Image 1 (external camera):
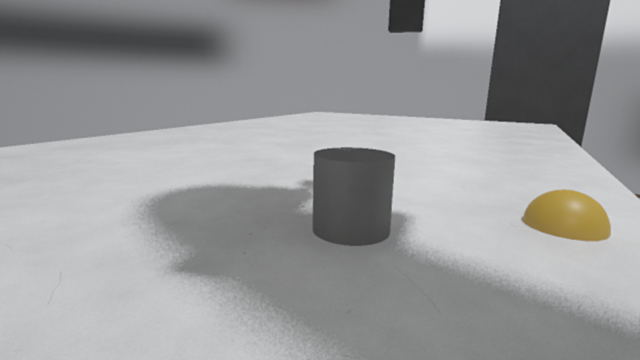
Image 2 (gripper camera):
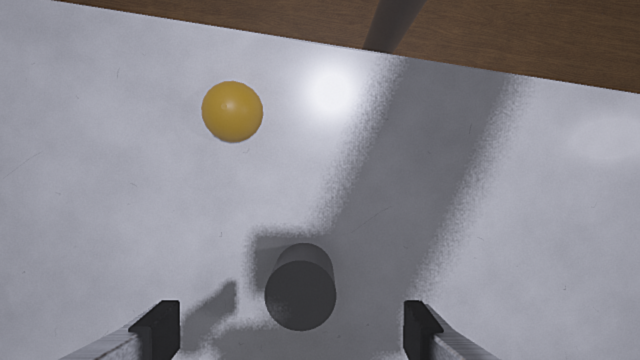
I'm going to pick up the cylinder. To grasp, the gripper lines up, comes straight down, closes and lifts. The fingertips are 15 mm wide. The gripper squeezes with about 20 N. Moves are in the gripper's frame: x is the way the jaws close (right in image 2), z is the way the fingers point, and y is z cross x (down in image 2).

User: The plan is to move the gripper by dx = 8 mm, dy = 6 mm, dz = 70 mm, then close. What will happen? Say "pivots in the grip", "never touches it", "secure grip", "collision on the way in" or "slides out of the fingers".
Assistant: secure grip

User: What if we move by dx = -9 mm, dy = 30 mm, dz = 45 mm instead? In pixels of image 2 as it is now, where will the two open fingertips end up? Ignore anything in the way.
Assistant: (202, 336) and (360, 336)

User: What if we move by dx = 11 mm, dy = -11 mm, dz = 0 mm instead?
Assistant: (211, 294) and (434, 294)

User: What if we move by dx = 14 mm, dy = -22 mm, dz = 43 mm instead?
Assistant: (247, 236) and (408, 236)

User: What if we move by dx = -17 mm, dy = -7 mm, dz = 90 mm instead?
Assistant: (216, 243) and (339, 244)

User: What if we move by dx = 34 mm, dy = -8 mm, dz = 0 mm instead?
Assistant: (276, 303) and (499, 304)

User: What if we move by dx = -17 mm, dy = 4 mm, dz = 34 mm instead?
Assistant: (177, 296) and (347, 296)
